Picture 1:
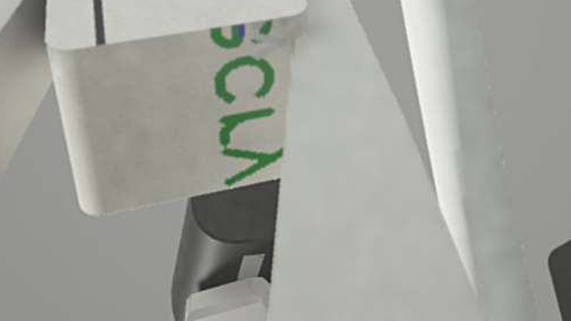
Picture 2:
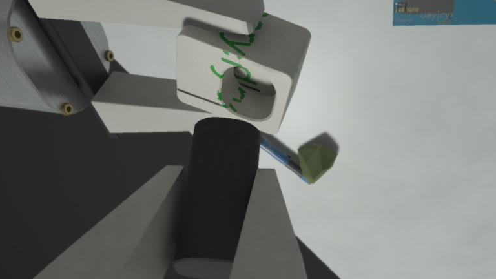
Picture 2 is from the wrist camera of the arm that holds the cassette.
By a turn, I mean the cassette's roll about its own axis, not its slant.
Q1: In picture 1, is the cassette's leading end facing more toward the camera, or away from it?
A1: Toward

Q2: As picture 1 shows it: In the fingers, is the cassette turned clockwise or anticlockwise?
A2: Anticlockwise

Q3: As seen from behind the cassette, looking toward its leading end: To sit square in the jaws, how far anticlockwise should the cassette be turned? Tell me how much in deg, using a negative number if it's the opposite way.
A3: 10

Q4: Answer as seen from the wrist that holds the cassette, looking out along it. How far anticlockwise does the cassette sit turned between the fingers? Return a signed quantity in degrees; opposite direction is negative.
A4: -10

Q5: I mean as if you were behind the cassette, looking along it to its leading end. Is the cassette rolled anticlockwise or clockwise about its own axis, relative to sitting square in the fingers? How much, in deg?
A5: Clockwise, 10°

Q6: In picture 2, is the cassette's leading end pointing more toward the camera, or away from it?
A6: Away
